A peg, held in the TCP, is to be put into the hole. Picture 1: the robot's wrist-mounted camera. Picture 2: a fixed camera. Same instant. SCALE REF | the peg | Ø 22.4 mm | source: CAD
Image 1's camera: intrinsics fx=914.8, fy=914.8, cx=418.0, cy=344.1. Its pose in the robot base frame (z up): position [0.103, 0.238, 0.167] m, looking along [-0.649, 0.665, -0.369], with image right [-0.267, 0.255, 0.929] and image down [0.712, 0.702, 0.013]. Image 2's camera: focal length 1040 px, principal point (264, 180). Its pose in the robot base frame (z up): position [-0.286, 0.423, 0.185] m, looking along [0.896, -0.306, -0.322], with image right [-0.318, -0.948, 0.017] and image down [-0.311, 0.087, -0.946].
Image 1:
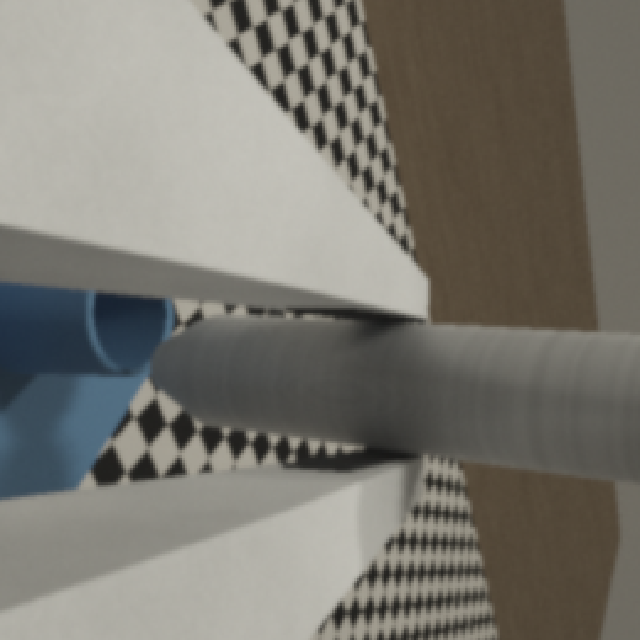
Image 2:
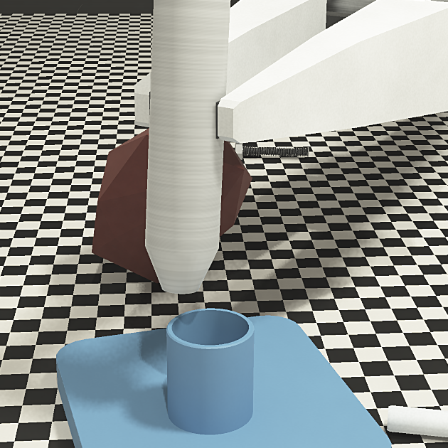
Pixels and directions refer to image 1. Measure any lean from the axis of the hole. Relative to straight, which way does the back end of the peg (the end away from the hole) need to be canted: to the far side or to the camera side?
Far side
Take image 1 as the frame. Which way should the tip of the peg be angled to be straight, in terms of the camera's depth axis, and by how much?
Toward the camera, 9°
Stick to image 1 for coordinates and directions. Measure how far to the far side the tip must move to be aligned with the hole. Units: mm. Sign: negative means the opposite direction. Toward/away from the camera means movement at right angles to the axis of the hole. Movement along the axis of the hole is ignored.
0
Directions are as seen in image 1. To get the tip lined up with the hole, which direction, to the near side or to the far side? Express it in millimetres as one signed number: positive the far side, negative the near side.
0
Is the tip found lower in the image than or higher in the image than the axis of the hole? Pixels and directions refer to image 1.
Lower
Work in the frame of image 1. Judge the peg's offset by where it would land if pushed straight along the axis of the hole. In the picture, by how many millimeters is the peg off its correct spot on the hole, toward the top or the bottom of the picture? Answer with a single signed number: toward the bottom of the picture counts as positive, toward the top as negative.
+11 mm
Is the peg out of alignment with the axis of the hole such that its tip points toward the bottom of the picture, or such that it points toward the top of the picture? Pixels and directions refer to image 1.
Up
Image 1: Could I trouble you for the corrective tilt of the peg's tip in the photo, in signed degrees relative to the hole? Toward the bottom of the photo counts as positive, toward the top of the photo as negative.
+2°
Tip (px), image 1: (170, 365)
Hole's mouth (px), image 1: (131, 313)
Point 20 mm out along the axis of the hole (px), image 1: (212, 313)
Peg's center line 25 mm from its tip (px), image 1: (263, 374)
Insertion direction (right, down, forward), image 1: [-0.93, -0.01, 0.37]
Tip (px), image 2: (180, 288)
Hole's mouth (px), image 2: (210, 327)
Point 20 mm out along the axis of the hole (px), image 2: (210, 266)
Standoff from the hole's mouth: 10 mm
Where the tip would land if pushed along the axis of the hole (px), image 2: (180, 318)
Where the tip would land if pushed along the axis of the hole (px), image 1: (130, 364)
